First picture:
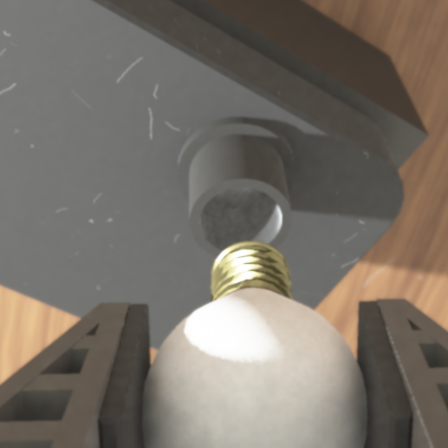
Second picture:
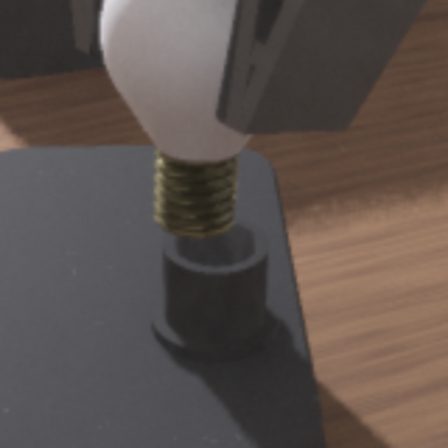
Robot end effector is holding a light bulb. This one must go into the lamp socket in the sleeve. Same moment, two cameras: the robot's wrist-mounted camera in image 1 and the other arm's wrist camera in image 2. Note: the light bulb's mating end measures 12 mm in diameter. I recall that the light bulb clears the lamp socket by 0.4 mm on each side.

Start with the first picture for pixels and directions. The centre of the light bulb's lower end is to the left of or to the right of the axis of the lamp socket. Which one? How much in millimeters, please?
Right, 0.8 mm
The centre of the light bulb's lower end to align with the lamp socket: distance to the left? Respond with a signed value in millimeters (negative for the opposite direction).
0.8
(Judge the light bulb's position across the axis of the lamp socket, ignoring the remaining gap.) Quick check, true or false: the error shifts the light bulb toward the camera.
False
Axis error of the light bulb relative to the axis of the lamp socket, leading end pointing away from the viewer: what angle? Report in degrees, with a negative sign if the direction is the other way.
5
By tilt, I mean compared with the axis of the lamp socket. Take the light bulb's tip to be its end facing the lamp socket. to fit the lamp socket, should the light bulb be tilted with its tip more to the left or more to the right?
left
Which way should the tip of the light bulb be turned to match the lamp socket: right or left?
Left
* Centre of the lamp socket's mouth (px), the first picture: [240, 221]
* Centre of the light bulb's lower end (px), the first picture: [250, 271]
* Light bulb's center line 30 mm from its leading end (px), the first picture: [255, 422]
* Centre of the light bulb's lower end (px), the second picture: [194, 221]
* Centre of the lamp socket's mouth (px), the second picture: [215, 243]
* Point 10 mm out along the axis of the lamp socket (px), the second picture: [216, 185]
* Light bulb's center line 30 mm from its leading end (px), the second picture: [204, 17]
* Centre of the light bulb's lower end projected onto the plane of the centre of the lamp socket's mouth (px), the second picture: [194, 256]
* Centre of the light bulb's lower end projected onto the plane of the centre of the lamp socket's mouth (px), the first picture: [248, 245]
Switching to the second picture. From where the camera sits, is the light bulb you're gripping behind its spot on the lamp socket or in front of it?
In front
